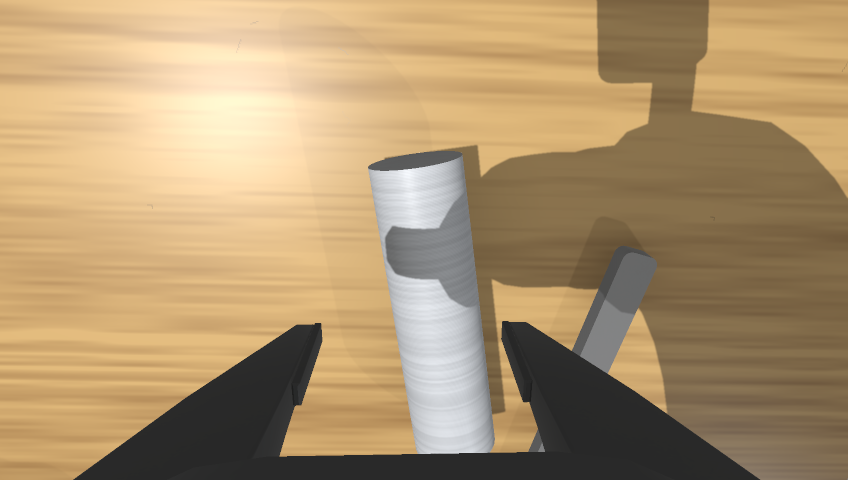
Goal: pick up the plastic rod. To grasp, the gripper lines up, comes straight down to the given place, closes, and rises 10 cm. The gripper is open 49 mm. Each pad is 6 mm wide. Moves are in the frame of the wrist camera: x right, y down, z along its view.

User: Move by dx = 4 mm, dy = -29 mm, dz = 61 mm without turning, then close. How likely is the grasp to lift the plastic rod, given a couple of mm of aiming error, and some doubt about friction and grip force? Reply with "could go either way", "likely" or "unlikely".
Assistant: could go either way

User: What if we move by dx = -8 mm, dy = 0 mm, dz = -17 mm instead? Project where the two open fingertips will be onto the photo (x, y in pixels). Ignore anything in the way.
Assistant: [276, 344] and [480, 342]

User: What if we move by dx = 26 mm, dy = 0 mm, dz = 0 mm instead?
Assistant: [418, 331] and [597, 329]
